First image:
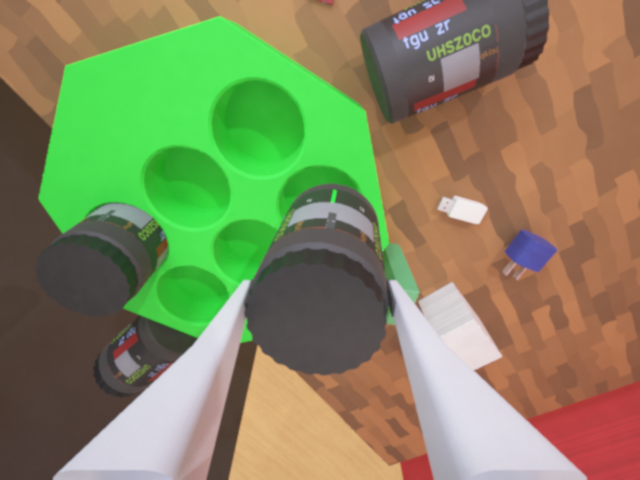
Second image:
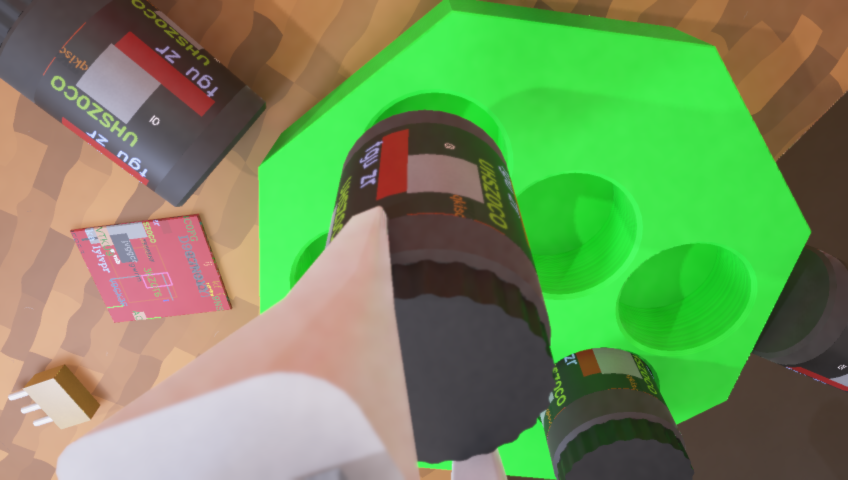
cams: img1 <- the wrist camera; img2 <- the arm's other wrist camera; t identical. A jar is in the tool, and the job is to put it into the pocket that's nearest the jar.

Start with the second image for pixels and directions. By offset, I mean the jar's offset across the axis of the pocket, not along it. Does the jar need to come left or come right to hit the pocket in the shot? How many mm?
Right, 4 mm

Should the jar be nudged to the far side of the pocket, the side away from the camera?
Yes

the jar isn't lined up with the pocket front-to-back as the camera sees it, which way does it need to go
back, away from the camera

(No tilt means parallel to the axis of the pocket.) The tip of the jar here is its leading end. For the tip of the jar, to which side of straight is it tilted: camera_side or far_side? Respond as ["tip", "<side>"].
["tip", "camera_side"]

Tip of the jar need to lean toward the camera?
No

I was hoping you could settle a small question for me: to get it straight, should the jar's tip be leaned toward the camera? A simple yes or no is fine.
No
